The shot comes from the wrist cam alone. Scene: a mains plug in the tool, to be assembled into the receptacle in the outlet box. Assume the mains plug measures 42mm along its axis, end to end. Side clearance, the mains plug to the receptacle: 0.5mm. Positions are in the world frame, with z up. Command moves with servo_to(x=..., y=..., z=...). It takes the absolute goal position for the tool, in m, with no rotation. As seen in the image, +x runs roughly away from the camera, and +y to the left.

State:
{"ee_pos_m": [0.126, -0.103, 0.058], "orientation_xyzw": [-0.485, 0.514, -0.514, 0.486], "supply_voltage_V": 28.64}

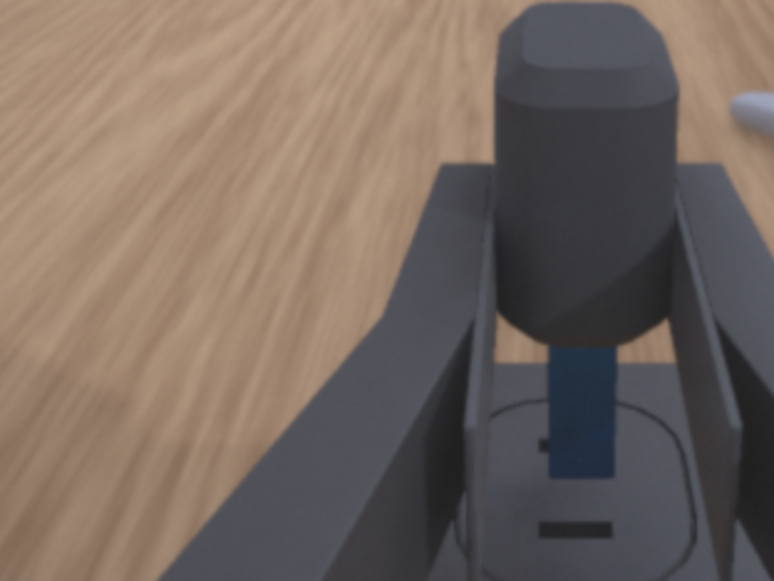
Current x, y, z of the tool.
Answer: [0.126, -0.103, 0.058]
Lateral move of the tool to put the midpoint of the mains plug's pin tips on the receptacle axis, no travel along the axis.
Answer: servo_to(x=0.126, y=-0.103, z=0.058)
